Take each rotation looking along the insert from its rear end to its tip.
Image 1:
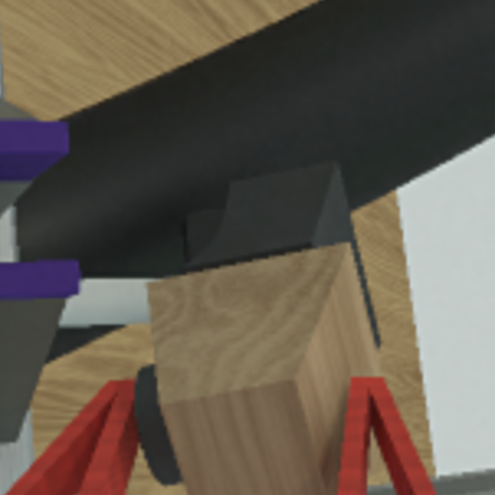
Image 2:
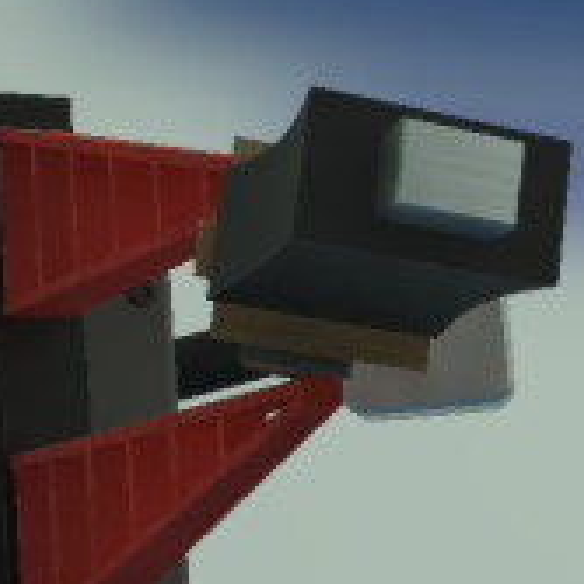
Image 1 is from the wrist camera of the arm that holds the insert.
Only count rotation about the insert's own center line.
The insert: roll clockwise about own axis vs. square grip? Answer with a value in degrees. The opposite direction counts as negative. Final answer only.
-11

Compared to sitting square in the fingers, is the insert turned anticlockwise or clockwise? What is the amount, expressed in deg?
11° anticlockwise
